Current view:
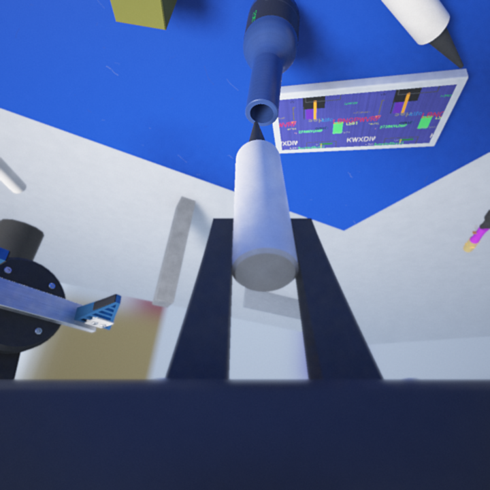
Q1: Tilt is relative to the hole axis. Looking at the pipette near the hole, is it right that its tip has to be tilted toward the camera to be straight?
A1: Yes

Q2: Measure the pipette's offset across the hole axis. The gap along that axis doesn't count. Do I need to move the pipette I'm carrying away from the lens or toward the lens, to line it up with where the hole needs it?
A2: I need to move it away from the lens.

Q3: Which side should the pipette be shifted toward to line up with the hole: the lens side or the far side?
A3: the far side

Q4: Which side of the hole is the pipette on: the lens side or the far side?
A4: the lens side

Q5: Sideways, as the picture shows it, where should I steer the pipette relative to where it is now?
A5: Further right

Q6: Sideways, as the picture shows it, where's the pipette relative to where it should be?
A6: Too far left

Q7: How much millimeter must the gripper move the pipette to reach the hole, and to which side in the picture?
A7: 2 mm to the right

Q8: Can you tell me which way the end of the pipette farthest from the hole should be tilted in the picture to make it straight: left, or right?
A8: Left
